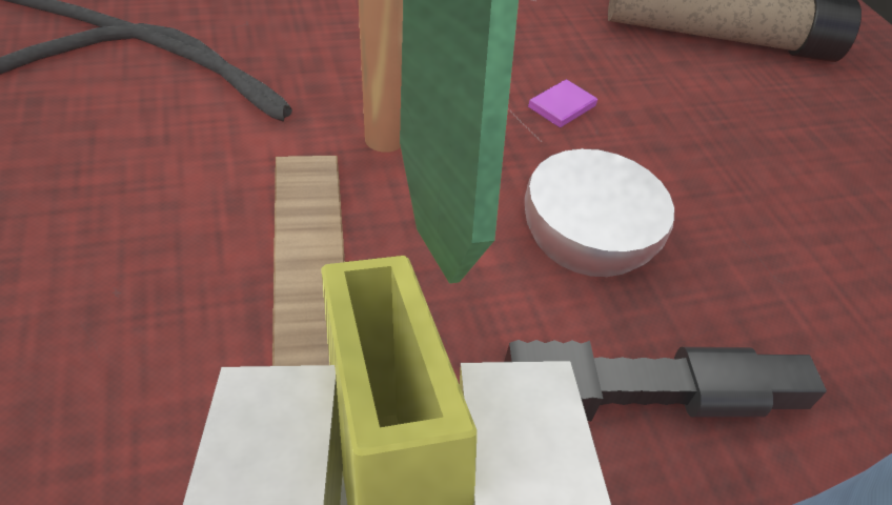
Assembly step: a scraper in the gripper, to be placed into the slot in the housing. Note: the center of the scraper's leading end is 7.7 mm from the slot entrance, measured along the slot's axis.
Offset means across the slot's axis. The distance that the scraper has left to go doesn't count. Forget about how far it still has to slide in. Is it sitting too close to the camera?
No
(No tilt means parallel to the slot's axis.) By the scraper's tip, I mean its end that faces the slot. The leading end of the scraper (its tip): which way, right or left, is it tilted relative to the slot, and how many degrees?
Left, 2.7°
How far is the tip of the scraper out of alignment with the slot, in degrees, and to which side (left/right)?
2.7 degrees, left
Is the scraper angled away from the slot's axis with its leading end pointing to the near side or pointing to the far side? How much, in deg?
Far side, 0.5°
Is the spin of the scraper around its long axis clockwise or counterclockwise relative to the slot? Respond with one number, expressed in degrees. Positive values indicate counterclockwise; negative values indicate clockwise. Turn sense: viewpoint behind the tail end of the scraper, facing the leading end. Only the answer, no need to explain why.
+4.4
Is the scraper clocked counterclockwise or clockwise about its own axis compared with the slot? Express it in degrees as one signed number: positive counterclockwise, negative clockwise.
+4.4
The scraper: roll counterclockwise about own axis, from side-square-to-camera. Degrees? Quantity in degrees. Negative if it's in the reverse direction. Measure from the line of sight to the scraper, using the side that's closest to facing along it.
+18.9
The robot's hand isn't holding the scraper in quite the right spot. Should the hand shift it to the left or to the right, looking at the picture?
It should shift it to the left.
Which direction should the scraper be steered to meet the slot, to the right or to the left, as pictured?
It should be steered to the left.
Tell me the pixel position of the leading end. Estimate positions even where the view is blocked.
(436, 254)
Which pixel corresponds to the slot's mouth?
(386, 333)
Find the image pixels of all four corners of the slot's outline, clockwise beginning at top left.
(343, 271), (391, 265), (443, 417), (379, 427)
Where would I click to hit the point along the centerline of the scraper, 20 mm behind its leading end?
(447, 65)
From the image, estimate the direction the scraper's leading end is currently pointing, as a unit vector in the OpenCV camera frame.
[-0.06, 0.87, 0.48]
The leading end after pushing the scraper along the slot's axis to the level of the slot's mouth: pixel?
(436, 315)
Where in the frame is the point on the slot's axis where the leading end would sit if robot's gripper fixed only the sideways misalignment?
(383, 271)
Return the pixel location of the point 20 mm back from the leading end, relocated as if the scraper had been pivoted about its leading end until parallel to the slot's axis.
(437, 64)
